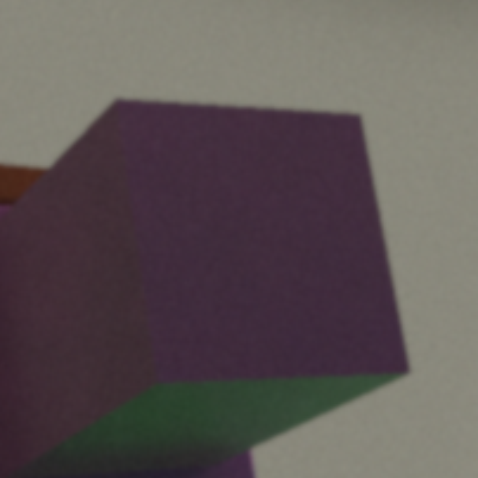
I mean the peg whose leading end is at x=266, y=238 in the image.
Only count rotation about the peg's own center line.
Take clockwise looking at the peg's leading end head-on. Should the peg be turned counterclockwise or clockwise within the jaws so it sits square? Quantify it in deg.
18 degrees clockwise

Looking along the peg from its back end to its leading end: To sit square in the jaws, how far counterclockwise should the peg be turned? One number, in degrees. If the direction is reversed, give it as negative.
18

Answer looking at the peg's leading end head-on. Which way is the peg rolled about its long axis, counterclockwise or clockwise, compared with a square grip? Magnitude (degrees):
18 degrees counterclockwise

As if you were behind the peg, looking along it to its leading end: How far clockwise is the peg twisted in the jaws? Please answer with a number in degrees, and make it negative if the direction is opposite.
18
